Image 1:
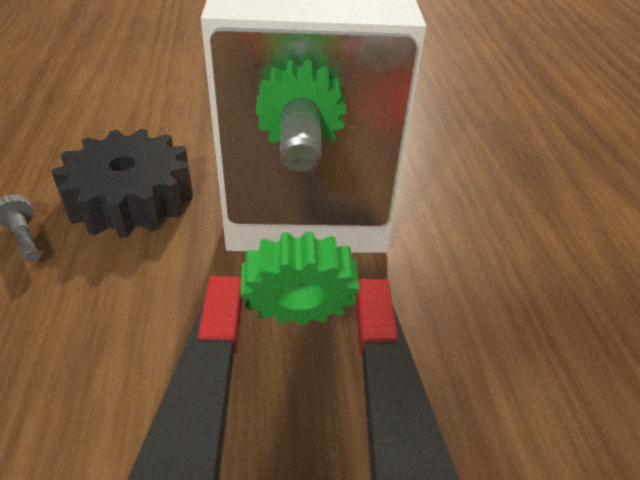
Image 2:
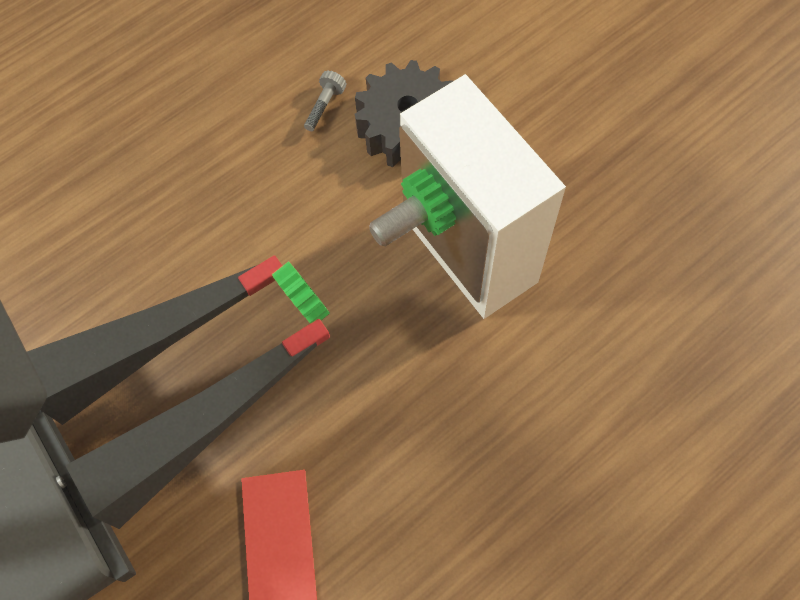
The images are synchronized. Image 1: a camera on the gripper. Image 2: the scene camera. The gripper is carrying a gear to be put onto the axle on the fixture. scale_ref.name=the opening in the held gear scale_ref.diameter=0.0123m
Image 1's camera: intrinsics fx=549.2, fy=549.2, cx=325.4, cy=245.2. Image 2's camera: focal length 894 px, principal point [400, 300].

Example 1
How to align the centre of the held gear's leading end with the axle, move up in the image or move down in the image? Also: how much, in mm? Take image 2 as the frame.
Up, 3.4 mm
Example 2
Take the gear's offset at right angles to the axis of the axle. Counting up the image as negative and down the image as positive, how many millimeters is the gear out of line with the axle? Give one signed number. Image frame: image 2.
+3.4 mm
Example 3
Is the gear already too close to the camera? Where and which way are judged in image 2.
No
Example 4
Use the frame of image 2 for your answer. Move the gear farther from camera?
No
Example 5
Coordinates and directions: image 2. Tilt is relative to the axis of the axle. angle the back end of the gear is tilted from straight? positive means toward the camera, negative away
-8°
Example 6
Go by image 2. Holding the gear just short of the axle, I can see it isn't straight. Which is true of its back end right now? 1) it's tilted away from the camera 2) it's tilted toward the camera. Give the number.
1
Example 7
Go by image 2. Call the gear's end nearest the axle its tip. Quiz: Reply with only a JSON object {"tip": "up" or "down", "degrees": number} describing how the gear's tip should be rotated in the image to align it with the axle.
{"tip": "down", "degrees": 6}
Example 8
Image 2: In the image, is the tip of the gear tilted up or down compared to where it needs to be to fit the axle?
up
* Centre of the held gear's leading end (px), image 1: [299, 265]
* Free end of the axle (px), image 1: [300, 157]
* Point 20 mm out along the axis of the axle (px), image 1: [300, 202]
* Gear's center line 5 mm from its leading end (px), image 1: [300, 282]
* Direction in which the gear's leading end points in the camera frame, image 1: [-0.06, -0.80, 0.59]
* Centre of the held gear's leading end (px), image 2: [309, 287]
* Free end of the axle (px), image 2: [375, 236]
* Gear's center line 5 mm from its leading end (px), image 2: [300, 294]
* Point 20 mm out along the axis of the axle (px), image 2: [336, 261]
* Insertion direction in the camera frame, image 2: [0.82, -0.54, 0.20]
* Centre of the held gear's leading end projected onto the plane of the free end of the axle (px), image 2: [376, 244]
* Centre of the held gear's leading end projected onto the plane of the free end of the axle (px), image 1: [300, 181]
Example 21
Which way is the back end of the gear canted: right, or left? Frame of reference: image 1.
It's canted right.
